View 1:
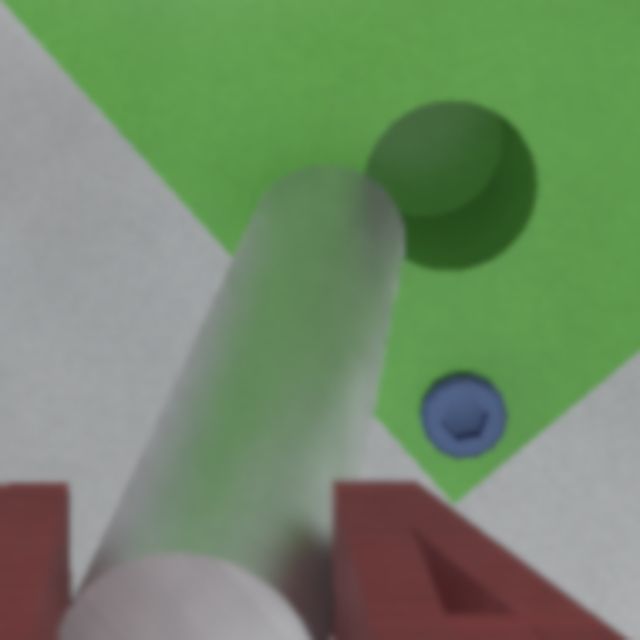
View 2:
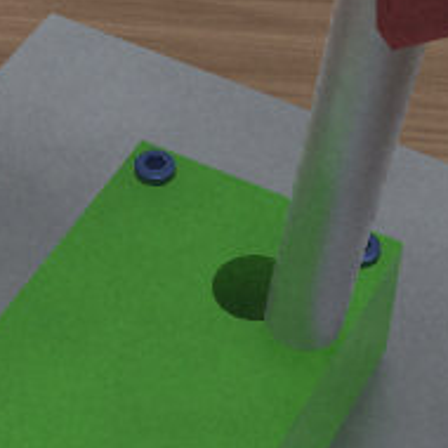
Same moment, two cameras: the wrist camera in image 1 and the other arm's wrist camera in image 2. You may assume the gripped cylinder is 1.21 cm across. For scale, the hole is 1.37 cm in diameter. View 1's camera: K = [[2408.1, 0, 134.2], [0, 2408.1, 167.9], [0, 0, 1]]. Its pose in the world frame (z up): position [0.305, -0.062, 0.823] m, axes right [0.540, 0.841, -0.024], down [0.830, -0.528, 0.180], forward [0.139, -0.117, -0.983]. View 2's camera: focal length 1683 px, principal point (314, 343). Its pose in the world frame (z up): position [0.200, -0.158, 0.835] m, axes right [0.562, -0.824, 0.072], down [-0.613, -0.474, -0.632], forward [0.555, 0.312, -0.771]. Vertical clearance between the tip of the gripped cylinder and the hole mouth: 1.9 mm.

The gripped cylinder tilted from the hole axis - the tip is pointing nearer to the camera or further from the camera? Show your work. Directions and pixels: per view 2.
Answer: If it were straight, the gripped cylinder would be seen about 40° from end-on
It's seen about 35° from end-on
Its tail end leans 40 - 35 = 5° nearer to the camera, so its tip points further from the camera
=> Further
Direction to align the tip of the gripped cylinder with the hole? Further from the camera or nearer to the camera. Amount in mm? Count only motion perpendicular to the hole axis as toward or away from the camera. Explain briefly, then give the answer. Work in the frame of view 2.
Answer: View 2: tip at (303, 317), hole at (255, 287)
View 1: tip at (326, 240), hole at (450, 186)
Let g be the gap along the axis, d the offset away from view 2's camera, and s the offset to the right in view 2
s ≈ 7.8 mm
In view 2 it looks -4.1 mm out along the axis: 0.66 g + 0.75 d - 0.02 s = -4.1
In view 1 it looks -1.0 mm out along the axis: 0.21 g + 0.81 d + 0.55 s = -1.0
Solving: g = 2.0 mm, d = -7.1 mm
=> 7.1 mm further
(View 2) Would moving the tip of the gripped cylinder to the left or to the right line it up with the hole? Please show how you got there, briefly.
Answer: Tip at (303, 317), hole at (255, 287)
Gap along the axis ≈ 1.9 mm
Pushed straight in, it lands at (302, 326)
Its miss has a component of 50.4 px to the right
Scale that way ≈ 6.46 px/mm
Offset = 50.4 / 6.46 = 7.8 mm
=> Left
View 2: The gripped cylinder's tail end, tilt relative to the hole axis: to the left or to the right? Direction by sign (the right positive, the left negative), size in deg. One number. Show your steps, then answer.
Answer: Tip at (303, 317)
50 mm back along its center line: (360, 102)
If it were straight, that would be at (329, 69)
The difference has a component of 32.9 px to the right
At about 7.75 px/mm, that's 32.9 / 7.75 = 4.2 mm
Its tail end leans asin(4.2 / 50) = 5° that way, so its tip points to the left
=> 5
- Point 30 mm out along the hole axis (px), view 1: (498, 271)
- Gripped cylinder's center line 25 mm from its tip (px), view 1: (298, 327)
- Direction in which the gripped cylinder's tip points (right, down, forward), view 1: [0.15, -0.21, 0.97]
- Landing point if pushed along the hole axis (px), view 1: (325, 235)
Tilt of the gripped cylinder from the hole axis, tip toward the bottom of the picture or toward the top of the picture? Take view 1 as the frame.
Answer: Up
